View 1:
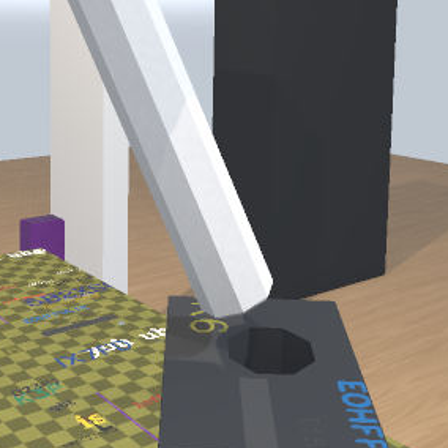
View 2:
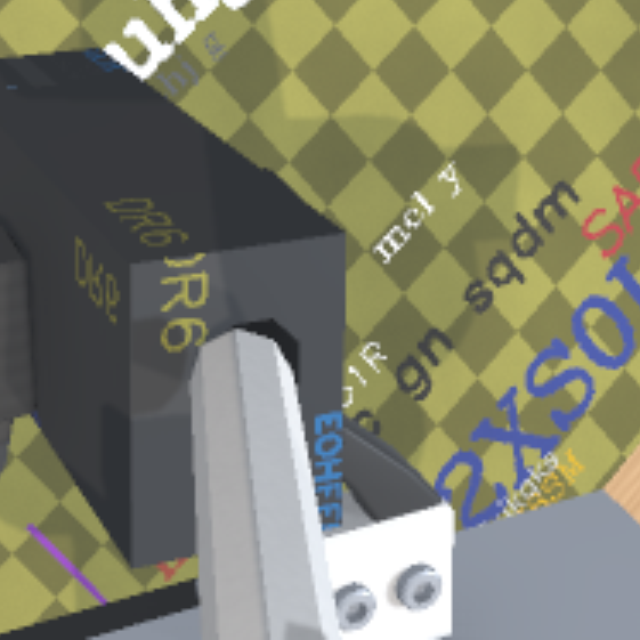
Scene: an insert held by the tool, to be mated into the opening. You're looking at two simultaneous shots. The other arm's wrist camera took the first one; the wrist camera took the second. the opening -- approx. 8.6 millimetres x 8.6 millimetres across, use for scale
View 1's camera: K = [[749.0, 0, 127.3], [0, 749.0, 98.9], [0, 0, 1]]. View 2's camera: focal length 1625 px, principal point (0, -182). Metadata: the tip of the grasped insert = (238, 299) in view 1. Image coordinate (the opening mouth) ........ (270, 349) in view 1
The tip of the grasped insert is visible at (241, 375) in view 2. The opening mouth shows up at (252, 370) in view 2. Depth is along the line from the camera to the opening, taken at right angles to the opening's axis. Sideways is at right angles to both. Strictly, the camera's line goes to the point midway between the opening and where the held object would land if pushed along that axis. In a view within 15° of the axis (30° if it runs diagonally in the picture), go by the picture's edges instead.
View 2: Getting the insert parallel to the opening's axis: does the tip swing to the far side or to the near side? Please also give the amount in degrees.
Near side, 17.0°
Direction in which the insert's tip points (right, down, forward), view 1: [0.39, 0.91, 0.14]
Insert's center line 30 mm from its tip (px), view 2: (265, 592)
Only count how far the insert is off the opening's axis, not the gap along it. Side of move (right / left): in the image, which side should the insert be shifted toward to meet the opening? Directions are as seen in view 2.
Right
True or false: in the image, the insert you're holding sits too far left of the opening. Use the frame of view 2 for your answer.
True
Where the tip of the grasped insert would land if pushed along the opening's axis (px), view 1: (237, 336)
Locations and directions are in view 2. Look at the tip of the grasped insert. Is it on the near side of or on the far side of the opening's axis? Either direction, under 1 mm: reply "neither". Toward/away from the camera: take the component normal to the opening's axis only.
Near side
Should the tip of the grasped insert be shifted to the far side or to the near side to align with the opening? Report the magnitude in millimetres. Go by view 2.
Far side, 4 mm
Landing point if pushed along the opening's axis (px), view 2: (217, 350)
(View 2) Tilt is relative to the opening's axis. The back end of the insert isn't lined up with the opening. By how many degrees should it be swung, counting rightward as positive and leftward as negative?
+15.5°
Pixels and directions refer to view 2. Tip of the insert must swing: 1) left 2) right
1
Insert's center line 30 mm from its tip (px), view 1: (127, 35)
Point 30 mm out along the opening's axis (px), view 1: (280, 63)
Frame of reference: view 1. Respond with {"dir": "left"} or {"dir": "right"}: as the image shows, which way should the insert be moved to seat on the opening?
{"dir": "right"}
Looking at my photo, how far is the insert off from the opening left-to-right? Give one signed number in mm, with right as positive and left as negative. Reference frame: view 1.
-3 mm
